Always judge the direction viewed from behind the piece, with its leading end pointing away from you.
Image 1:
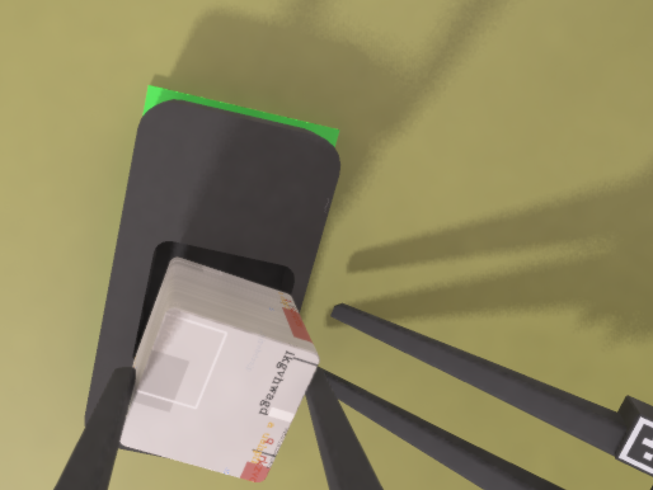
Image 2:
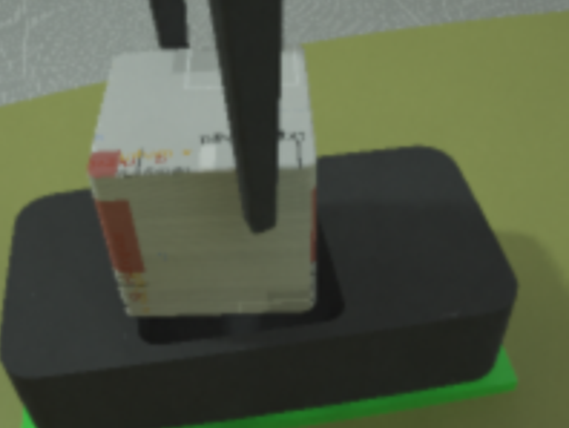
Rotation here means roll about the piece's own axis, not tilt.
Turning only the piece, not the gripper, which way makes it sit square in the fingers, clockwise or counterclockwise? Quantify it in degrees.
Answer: Counterclockwise, 20°
